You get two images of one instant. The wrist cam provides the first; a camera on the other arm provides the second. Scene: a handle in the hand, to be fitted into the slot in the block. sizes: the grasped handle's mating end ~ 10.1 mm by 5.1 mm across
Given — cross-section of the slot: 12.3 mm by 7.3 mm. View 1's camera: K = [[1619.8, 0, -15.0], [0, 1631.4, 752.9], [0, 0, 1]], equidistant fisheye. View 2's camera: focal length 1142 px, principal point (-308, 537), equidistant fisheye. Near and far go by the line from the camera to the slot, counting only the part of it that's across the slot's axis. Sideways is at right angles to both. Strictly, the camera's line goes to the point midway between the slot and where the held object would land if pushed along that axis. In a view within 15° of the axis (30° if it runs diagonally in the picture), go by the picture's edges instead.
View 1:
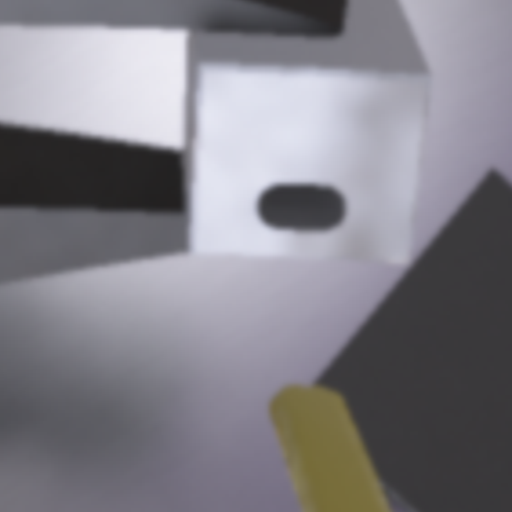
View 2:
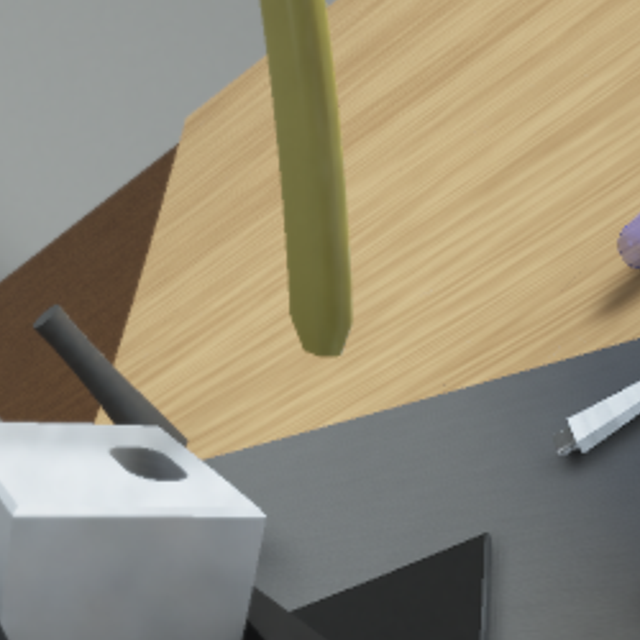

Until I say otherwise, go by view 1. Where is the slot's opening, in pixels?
(301, 207)
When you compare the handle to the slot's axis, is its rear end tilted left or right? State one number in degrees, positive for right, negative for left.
6
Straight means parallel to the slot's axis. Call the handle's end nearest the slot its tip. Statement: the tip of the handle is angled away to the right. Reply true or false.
false
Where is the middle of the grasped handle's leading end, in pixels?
(301, 395)
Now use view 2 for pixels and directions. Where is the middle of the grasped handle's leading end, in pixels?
(322, 352)
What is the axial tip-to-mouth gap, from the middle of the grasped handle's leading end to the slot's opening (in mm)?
14 mm
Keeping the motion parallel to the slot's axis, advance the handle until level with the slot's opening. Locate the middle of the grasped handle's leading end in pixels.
(304, 465)
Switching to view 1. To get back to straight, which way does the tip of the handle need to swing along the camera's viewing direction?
Toward the camera
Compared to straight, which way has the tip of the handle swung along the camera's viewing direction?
Away from the camera
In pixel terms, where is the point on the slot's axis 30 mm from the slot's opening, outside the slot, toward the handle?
(323, 324)
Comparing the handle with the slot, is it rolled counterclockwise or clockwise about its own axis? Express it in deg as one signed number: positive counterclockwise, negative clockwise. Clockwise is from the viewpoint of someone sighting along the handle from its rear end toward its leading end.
-1
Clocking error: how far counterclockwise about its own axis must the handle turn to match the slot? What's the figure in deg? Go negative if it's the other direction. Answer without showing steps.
1
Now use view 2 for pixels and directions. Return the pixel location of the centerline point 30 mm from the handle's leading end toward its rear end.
(303, 87)
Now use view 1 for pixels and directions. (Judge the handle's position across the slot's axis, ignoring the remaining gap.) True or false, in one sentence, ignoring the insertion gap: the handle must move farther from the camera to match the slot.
False, it must not move farther from the camera.
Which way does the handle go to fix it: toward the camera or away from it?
Toward the camera, 21 mm.
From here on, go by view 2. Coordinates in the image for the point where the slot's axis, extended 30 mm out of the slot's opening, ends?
(175, 192)
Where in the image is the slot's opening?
(147, 463)
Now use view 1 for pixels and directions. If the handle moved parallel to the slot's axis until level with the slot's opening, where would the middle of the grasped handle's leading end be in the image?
(293, 341)
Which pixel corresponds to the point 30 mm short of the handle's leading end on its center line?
(343, 503)
